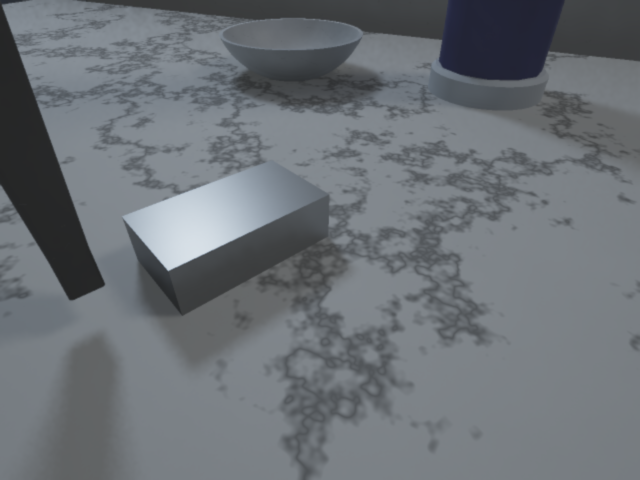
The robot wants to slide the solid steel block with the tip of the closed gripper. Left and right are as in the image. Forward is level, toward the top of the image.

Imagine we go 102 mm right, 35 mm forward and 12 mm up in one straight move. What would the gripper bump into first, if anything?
The solid steel block
